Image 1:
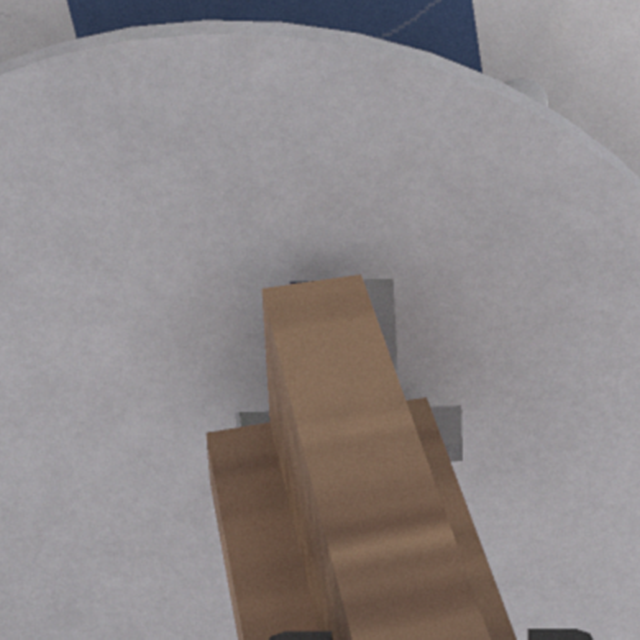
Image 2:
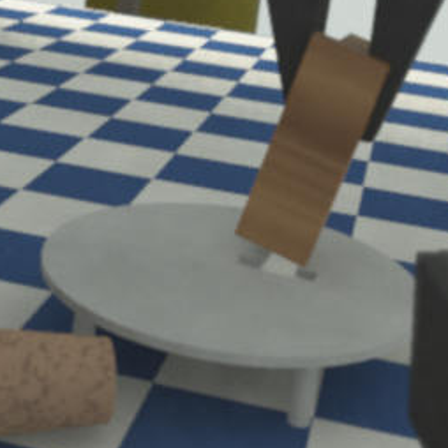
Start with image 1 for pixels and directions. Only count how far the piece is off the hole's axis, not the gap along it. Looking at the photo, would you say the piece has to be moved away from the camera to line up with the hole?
Yes
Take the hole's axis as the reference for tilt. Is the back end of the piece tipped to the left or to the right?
right
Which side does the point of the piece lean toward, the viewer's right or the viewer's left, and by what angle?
The viewer's left, 13°
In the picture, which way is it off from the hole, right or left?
left
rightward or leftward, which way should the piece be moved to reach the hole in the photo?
rightward
